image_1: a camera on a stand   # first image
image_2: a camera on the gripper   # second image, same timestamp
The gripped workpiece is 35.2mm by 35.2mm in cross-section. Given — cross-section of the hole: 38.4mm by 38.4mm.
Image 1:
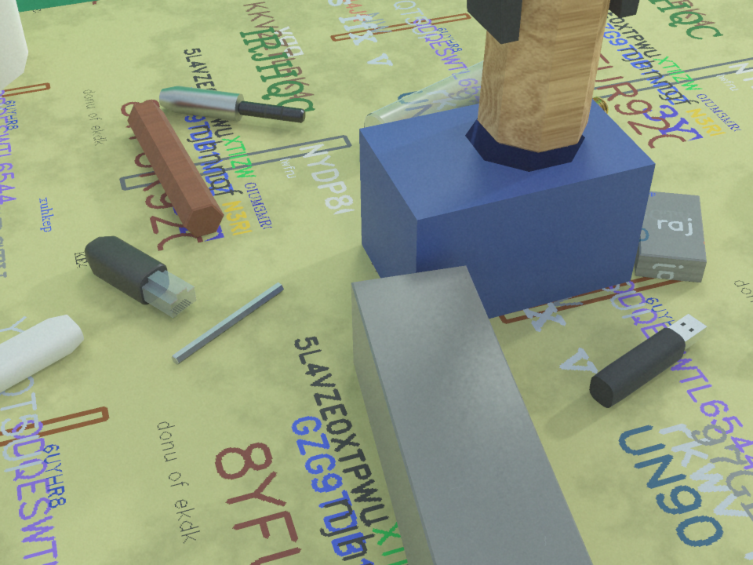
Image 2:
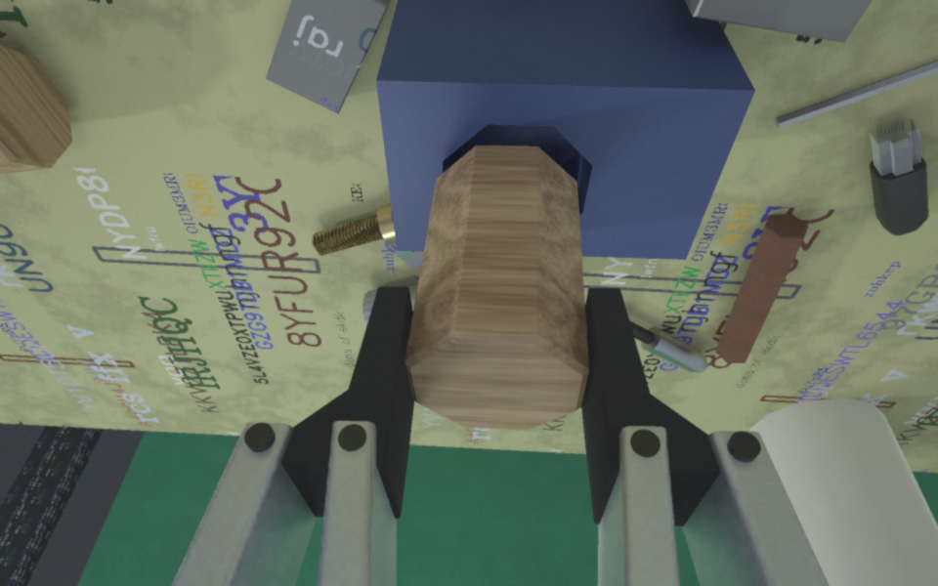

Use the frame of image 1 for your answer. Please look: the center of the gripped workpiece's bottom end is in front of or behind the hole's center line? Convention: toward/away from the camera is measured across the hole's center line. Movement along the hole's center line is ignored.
behind
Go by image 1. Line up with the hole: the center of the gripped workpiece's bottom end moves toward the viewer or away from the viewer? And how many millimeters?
1.5 mm toward
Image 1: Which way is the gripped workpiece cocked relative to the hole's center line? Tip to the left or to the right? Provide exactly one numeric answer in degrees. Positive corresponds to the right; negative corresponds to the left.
-2
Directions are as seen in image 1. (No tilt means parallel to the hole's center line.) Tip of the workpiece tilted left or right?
Left
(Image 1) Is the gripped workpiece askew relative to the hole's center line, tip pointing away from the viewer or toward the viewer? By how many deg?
2° toward
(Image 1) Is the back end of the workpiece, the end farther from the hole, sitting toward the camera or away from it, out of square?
Away from it
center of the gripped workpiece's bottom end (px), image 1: (532, 124)
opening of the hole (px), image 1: (524, 136)
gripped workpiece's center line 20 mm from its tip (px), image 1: (539, 72)
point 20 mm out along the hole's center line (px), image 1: (530, 86)
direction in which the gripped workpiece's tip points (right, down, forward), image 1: [-0.02, 0.76, 0.65]
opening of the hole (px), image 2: (515, 188)
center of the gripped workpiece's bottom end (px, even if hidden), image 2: (505, 199)
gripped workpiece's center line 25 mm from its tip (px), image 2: (502, 269)
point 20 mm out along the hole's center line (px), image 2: (516, 240)
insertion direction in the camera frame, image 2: [0.04, -0.76, 0.65]
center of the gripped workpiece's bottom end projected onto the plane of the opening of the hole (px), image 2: (505, 188)
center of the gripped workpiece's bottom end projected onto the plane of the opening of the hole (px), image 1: (531, 134)
